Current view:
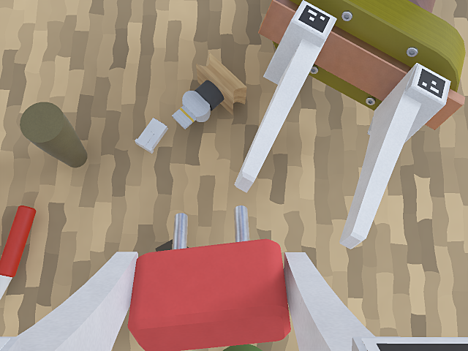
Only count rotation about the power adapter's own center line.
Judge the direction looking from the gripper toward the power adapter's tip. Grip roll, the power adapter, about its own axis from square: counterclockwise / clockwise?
counterclockwise
